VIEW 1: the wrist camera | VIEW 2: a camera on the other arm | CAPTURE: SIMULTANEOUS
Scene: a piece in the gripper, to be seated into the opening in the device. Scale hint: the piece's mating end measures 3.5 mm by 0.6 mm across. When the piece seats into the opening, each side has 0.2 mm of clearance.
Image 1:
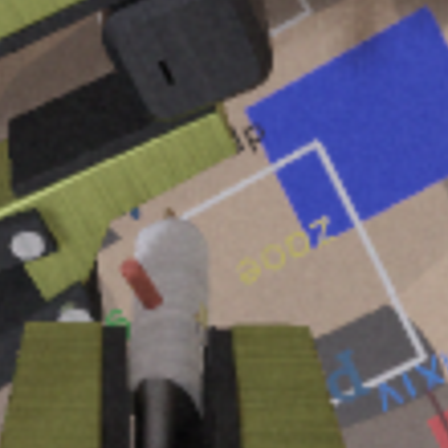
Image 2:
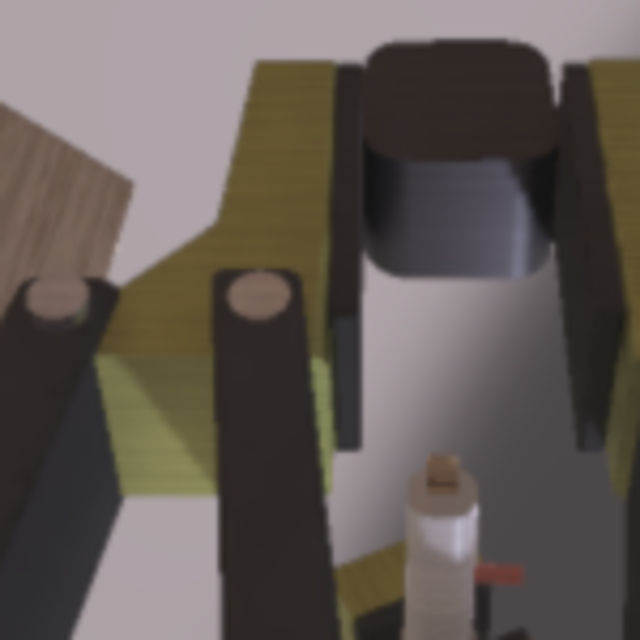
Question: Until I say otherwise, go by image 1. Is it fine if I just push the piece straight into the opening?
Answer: Not yet. Swing the piece's back end 3 degrees to the right, pivoting on its leading end. Turn it 3 degrees clockwise, as seen from its back end. Then guide it straight in.
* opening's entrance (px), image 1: (166, 72)
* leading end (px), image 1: (173, 214)
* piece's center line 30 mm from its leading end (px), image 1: (168, 404)
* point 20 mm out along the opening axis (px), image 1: (171, 163)
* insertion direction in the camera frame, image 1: [0.04, -0.67, 0.74]
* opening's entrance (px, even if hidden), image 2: (448, 249)
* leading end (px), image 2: (443, 454)
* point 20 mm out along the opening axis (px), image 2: (444, 391)
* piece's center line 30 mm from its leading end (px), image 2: (438, 633)
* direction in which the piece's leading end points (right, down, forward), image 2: [-0.02, -0.84, -0.55]
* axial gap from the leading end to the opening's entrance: 29.9 mm
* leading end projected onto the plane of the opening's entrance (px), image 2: (448, 249)
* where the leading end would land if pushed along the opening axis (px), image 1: (166, 72)

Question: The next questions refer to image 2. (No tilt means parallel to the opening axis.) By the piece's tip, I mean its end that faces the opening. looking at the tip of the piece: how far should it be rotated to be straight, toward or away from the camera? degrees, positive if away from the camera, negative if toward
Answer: -3°

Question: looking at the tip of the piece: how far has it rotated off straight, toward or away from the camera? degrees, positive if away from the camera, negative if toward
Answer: +3°
